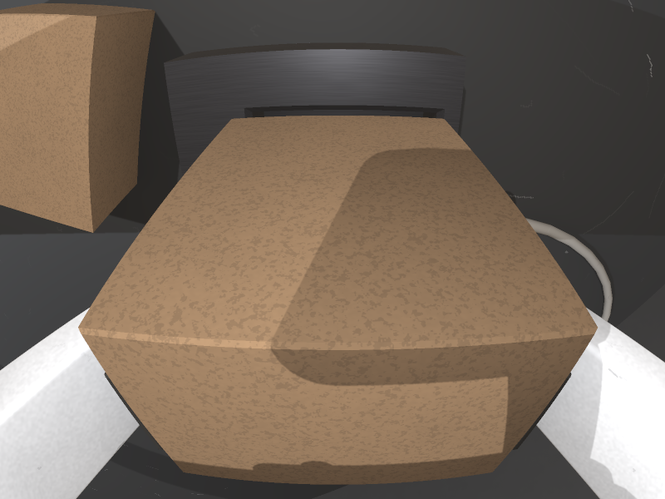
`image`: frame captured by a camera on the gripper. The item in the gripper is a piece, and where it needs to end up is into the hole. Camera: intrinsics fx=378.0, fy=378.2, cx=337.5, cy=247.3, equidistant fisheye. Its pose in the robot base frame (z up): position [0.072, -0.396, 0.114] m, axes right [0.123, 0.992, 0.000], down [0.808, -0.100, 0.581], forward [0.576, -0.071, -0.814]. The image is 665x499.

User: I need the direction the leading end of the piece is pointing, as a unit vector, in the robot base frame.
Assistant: [0.00, 0.00, -1.00]
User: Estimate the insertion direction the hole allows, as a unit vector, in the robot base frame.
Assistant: [0.00, 0.00, -1.00]
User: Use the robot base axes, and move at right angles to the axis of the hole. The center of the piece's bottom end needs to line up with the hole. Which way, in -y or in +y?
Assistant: +y
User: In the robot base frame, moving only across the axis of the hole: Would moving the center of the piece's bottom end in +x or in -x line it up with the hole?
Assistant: +x
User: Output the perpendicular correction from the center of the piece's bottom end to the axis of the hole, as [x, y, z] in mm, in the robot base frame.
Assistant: [3.6, 1.7, 0.0]
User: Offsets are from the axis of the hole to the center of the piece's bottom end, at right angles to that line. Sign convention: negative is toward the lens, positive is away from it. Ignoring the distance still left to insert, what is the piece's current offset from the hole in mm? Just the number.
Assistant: -3.4
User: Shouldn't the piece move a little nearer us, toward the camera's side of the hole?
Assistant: No
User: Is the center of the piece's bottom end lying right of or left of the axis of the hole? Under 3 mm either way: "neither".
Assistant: neither
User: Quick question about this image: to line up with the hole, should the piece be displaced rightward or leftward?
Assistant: It should be displaced rightward.
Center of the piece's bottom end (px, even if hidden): [337, 181]
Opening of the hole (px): [344, 171]
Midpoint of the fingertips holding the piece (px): [337, 294]
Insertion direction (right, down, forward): [0.00, -0.58, 0.81]
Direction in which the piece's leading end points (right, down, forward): [0.00, -0.58, 0.81]
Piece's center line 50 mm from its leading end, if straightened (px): [337, 305]
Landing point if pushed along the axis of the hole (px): [337, 161]
